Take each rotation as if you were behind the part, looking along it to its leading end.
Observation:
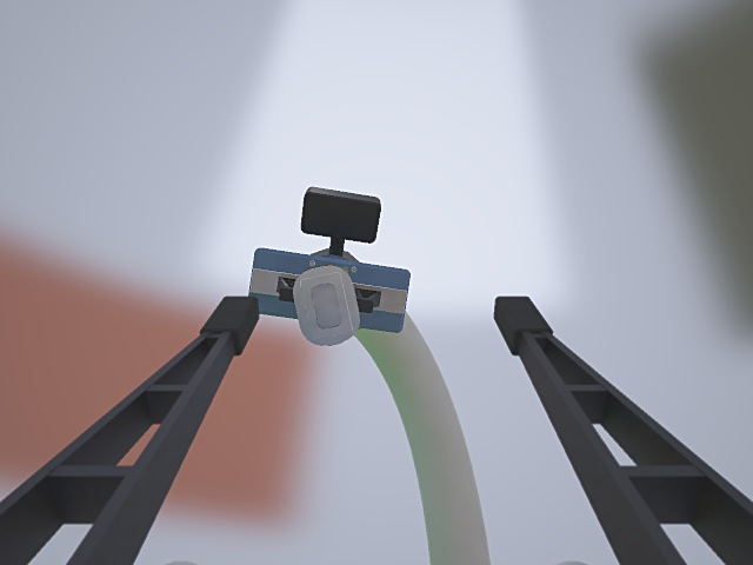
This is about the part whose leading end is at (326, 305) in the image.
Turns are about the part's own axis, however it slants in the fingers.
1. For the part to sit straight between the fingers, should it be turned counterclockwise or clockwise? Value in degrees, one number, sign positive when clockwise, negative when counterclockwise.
-21

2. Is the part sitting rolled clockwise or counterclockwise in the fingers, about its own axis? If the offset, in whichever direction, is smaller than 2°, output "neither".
Clockwise
